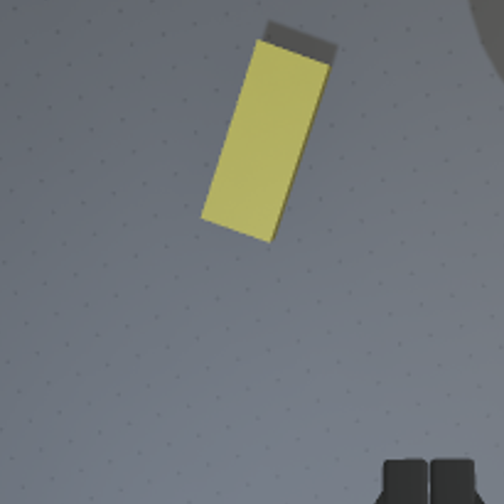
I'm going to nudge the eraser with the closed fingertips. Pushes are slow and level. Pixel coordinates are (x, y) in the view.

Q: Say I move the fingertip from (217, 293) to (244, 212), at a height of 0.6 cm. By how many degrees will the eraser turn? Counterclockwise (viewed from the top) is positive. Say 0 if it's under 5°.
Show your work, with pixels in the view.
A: In the view, it goes mostly up.
The center of mass is at (266, 142).
The push's line passes through the center of mass.
Pushing up, through the center of mass, slides it with almost no turn.
Answer: 0
